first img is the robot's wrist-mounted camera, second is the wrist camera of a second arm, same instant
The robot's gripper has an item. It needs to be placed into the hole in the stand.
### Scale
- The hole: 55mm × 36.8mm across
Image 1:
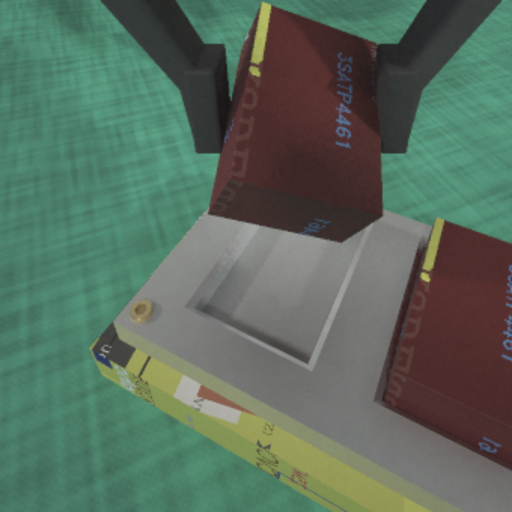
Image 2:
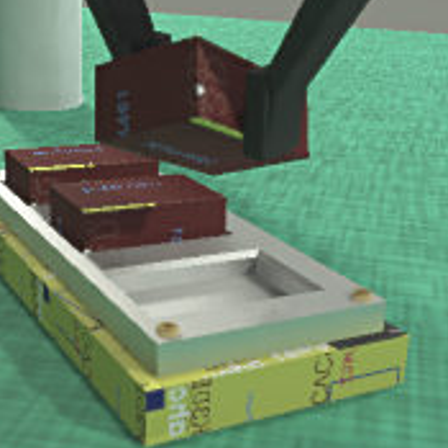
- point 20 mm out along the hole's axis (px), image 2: [214, 218]
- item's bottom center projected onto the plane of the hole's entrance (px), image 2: [201, 290]
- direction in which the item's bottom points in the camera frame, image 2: [0.02, 1.00, -0.09]
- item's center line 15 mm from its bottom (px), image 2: [206, 99]
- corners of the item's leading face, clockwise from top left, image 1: [240, 50], [344, 84], [341, 243], [207, 214]
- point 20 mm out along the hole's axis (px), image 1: [293, 216]
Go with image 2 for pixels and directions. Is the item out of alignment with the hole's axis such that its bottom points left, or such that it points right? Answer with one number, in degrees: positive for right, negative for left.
+4
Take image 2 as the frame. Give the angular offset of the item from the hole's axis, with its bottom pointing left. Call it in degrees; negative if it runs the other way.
-4
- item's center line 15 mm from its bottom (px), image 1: [307, 112]
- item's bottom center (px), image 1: [286, 139]
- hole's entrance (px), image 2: [211, 279]
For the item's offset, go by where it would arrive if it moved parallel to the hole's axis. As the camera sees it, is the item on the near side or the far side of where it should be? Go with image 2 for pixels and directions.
the near side
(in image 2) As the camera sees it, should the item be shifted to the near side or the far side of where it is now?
the far side
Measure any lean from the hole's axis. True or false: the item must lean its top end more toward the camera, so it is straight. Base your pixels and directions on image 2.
True
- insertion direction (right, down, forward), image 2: [-0.06, 0.93, 0.38]
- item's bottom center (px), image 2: [207, 151]
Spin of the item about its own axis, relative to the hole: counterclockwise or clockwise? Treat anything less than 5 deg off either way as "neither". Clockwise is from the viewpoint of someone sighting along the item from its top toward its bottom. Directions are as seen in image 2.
counterclockwise
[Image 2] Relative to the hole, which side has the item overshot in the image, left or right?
Left
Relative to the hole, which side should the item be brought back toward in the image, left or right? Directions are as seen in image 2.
Right
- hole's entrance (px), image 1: [290, 257]
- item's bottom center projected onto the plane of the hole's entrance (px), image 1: [282, 235]
